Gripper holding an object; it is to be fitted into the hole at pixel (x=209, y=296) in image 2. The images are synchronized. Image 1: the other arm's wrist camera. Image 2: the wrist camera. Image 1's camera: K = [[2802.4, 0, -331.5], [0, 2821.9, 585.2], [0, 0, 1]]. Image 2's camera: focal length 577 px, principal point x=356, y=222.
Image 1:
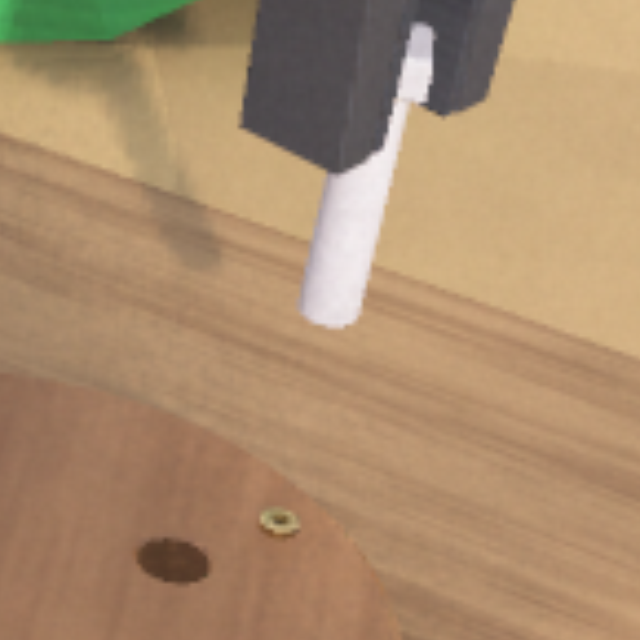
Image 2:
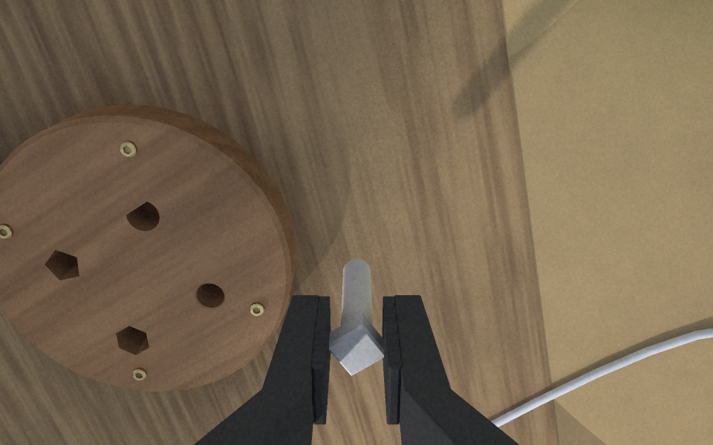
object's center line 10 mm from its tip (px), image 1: x=345, y=235
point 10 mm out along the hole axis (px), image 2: x=200, y=316

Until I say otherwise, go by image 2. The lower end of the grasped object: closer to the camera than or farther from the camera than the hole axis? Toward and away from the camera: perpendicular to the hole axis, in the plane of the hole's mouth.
closer

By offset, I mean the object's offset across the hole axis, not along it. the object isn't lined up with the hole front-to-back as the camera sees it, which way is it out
forward, toward the camera
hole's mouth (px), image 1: x=173, y=558
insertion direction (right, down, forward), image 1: [-0.04, 0.78, 0.62]
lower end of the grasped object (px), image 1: x=327, y=312
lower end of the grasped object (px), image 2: x=356, y=270
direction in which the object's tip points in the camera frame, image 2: [0.00, -0.40, 0.91]

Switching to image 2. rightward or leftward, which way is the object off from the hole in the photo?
rightward

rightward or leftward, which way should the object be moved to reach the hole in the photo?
leftward
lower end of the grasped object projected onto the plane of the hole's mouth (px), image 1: x=315, y=368
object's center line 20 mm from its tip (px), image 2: x=356, y=313
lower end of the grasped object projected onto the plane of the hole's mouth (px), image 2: x=356, y=256
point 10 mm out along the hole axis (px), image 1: x=188, y=480
